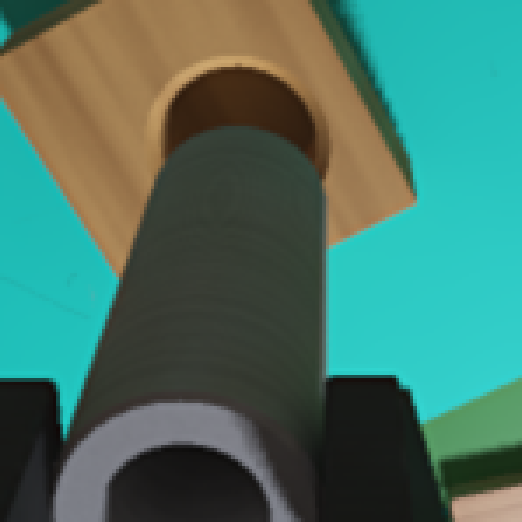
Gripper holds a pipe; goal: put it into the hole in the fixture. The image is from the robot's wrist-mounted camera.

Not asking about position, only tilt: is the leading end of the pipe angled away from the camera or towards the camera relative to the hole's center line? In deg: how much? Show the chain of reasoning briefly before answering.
Leading end at x=239, y=212
50 mm back along its center line: x=208, y=390
If it were straight, that would be at x=208, y=390
The difference has a component of 0.0 px away from the camera
At about 9.07 px/mm, that's 0.0 / 9.07 = 0.0 mm
Its back end leans asin(0.0 / 50) = 0° that way
Answer: 0°
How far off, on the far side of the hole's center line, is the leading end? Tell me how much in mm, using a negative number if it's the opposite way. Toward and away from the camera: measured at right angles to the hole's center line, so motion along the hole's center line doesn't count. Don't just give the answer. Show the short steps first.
Leading end at x=239, y=212, hole at x=237, y=147
Gap along the axis ≈ 29.3 mm
Pushed straight in, it lands at x=250, y=143
Its miss has a component of 6.1 px towards the camera
Scale that way ≈ 6.45 px/mm
Offset = 6.1 / 6.45 = 0.9 mm
Answer: -0.9
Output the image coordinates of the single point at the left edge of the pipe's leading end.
x=150, y=195
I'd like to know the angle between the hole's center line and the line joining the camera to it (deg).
18°
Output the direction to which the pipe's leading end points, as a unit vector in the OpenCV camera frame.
[0.00, -0.42, 0.91]
